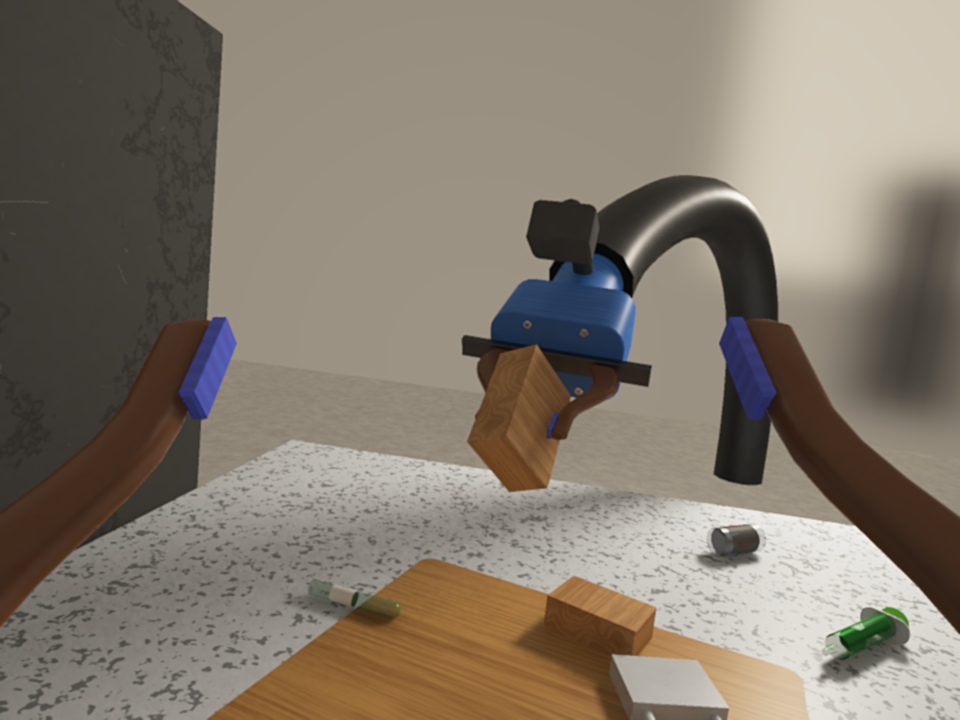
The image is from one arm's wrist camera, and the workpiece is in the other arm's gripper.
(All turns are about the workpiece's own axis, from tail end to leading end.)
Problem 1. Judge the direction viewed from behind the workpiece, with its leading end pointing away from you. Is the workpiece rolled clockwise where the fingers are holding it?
Yes
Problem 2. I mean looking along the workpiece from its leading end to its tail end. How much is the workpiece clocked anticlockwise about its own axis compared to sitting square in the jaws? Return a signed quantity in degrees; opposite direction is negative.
27.3
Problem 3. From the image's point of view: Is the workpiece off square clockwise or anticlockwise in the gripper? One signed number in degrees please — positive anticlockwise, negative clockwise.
27.3
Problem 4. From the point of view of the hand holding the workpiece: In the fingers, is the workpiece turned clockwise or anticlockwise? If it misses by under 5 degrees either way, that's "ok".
Clockwise
